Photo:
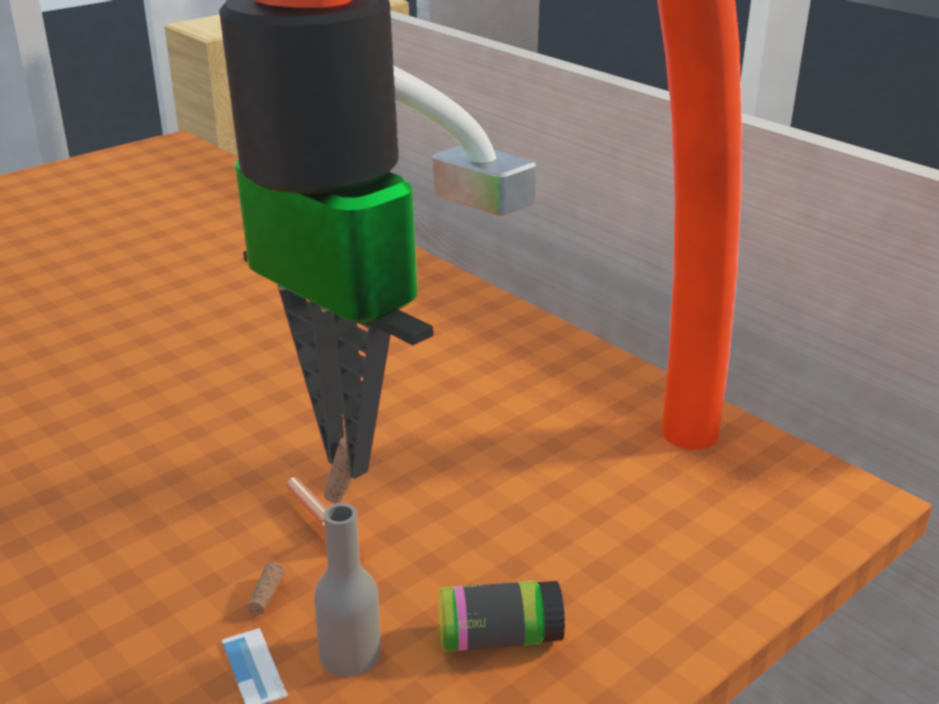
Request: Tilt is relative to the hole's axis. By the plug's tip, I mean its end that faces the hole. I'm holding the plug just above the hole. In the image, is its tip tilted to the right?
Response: No

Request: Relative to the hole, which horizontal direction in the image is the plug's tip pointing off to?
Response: Left

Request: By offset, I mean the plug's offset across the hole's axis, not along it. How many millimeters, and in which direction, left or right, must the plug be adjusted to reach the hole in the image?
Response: 3 mm, right

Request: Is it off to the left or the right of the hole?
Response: left

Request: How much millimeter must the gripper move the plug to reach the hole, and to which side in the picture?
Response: 3 mm to the right
